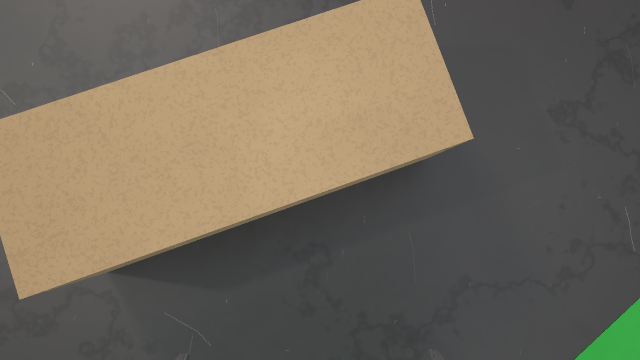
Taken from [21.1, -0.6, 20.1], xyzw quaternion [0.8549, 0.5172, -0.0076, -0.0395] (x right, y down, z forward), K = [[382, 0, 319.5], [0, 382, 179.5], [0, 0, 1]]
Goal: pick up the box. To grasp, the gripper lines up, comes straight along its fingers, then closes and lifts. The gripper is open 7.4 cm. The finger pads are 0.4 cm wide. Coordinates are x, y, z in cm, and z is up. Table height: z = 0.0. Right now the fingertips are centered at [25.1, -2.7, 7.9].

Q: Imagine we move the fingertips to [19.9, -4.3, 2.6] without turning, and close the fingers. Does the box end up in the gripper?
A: No

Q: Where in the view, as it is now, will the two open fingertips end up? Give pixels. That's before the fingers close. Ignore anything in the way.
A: [141, 223] and [306, 222]
